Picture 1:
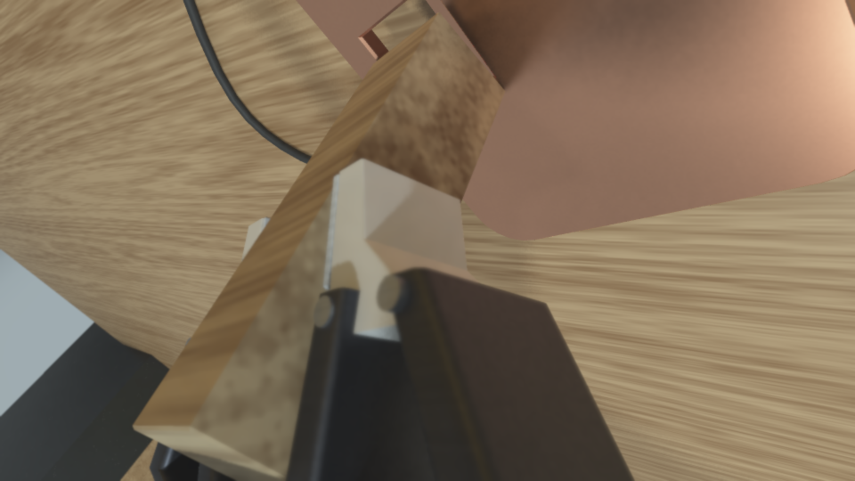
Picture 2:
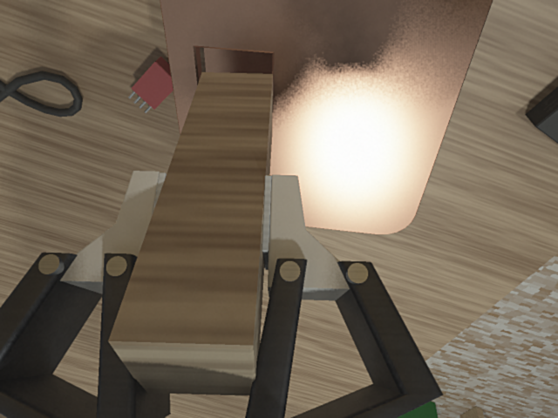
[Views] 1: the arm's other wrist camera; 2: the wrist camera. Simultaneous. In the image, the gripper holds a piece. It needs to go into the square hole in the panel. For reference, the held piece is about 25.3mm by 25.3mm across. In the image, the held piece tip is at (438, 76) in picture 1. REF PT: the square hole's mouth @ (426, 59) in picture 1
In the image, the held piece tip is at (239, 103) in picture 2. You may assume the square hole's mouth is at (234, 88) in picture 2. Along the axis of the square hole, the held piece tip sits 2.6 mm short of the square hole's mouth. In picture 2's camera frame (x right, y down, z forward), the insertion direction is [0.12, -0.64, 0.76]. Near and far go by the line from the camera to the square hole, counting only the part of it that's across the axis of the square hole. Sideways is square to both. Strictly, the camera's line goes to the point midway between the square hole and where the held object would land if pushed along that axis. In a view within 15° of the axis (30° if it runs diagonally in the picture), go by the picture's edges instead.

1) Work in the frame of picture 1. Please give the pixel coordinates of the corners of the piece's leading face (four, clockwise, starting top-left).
(376, 63), (439, 13), (503, 89), (437, 127)
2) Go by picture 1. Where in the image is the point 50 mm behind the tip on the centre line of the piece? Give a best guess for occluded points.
(362, 218)
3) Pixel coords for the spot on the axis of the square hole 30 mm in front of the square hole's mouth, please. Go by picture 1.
(366, 128)
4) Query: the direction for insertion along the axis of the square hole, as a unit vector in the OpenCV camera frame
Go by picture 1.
[0.46, -0.71, 0.53]
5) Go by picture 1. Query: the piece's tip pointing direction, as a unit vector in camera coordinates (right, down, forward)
[0.32, -0.76, 0.57]
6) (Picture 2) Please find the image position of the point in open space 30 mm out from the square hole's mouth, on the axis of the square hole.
(215, 125)
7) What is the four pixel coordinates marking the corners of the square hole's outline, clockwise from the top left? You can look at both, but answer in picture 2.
(195, 47), (272, 53), (270, 125), (202, 119)
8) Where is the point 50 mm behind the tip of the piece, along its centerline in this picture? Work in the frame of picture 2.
(223, 194)
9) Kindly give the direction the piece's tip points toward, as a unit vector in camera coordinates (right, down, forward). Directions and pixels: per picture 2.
[0.02, -0.72, 0.69]
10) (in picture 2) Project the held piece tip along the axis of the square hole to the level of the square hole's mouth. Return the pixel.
(241, 101)
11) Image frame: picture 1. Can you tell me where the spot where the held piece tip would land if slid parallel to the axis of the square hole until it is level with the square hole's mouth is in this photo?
(442, 70)
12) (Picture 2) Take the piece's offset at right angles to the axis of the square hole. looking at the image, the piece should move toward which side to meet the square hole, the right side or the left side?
the left side
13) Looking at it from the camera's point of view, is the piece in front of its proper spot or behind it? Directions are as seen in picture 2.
behind
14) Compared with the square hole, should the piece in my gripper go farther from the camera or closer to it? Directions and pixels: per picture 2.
It should go closer to the camera.
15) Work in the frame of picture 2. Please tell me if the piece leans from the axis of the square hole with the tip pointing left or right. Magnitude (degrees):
Left, 8 degrees
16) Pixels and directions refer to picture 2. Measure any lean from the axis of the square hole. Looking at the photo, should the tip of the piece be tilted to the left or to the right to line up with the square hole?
To the right.
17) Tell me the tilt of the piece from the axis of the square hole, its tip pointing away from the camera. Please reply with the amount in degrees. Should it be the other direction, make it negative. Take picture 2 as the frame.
-2
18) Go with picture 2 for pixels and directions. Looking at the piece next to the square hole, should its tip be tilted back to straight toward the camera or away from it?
Its tip should be tilted back away from the camera.
